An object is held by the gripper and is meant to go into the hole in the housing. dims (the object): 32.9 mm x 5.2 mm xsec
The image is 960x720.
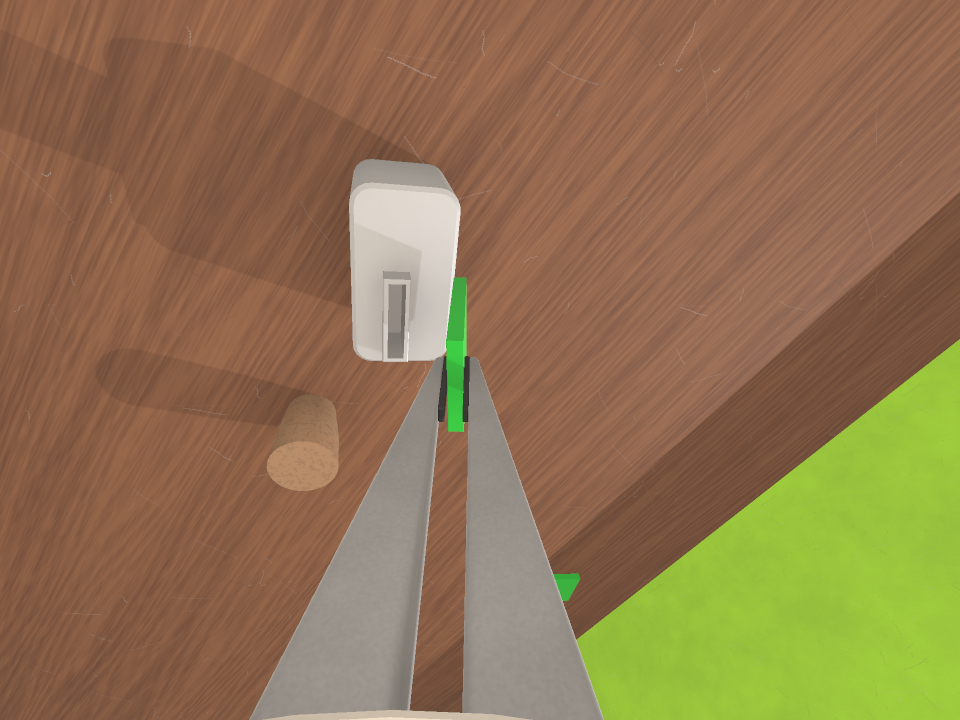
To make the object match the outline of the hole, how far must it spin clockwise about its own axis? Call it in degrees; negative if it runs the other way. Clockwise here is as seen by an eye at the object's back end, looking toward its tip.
6
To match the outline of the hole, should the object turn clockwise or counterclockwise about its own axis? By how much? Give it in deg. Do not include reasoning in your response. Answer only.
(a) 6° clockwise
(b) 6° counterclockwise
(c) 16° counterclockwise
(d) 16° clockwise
a
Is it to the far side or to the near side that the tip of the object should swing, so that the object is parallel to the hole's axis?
near side
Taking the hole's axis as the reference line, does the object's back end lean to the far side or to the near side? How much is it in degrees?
near side, 6°
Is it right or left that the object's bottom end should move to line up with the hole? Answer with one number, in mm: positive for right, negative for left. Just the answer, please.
-26.7
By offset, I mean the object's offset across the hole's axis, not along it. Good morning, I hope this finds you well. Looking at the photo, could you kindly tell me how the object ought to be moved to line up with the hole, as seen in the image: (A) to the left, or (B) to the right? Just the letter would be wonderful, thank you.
A
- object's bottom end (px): (460, 315)
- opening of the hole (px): (396, 323)
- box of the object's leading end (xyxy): [453, 277, 466, 350]
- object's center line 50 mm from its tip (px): (456, 374)
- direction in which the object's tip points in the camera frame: [-0.01, -0.48, 0.88]
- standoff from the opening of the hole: 1.9 mm
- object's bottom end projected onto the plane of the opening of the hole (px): (459, 313)
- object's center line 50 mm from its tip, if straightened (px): (483, 383)
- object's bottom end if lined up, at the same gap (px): (396, 325)
